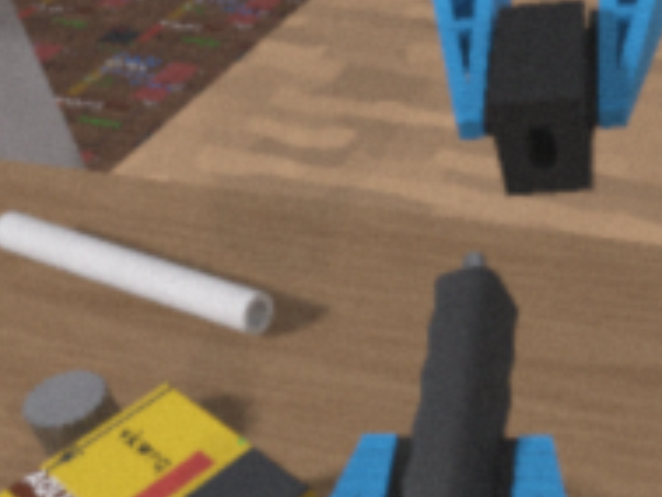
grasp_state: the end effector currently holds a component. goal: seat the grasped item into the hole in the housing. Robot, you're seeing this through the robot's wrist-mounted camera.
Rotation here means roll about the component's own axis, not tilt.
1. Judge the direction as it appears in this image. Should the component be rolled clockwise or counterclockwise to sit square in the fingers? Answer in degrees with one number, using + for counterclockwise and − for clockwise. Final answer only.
-19
